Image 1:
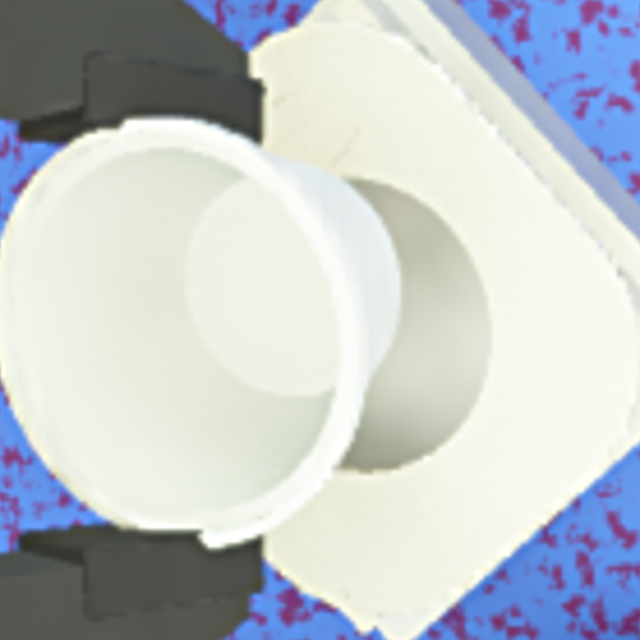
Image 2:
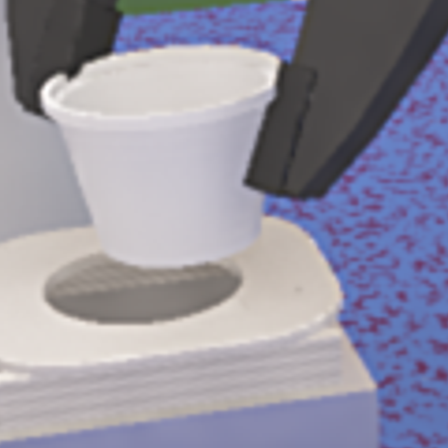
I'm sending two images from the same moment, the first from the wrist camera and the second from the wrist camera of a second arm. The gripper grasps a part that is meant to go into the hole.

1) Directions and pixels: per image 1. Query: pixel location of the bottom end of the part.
(287, 284)

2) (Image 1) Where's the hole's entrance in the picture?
(350, 328)

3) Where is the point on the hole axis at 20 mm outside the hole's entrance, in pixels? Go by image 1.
(267, 365)

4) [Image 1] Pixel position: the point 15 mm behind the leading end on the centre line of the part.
(218, 313)

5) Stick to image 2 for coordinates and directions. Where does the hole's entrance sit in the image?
(142, 282)

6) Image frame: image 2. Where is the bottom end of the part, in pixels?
(181, 236)

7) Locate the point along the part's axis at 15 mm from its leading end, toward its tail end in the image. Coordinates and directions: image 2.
(171, 146)

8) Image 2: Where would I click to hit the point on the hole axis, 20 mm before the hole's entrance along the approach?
(132, 164)

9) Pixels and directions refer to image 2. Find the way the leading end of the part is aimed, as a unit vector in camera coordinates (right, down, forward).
[0.10, 0.92, 0.37]

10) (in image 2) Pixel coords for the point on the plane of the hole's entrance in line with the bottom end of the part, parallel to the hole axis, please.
(185, 280)

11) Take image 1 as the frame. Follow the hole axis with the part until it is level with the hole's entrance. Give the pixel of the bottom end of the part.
(318, 274)

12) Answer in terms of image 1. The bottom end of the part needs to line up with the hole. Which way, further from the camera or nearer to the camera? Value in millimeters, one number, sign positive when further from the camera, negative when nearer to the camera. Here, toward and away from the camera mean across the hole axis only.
-1.3

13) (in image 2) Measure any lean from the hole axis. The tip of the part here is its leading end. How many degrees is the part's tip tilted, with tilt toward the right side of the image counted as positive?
1.9°

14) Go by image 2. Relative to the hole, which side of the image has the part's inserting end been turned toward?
Right
